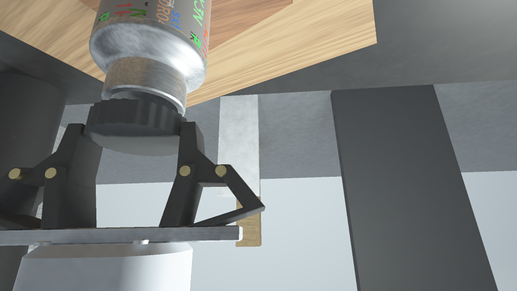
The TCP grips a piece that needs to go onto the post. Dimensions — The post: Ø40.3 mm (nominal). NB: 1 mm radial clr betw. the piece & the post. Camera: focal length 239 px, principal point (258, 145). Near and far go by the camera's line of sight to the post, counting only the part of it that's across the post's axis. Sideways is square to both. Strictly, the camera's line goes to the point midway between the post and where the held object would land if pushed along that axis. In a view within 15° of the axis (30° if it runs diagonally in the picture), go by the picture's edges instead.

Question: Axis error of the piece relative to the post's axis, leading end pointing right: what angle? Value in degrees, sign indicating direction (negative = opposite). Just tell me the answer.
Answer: 0
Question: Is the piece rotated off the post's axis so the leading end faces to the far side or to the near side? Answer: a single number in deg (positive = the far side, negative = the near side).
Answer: 0
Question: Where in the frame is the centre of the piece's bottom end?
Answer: (143, 121)
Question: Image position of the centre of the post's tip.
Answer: (145, 108)
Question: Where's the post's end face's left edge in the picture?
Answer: (102, 99)
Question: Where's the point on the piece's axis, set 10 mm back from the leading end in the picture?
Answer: (140, 139)
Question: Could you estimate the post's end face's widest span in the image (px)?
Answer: 82
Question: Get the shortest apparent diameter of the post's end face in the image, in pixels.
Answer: 33
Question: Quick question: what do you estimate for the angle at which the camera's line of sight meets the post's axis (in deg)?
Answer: 64
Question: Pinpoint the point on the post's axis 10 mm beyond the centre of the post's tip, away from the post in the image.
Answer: (142, 125)
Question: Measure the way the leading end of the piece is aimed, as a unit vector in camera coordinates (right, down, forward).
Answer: [-0.02, -0.94, 0.34]
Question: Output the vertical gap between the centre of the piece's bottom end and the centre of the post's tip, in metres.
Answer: 0.0084
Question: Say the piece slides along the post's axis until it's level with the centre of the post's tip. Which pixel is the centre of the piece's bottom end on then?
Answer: (145, 107)
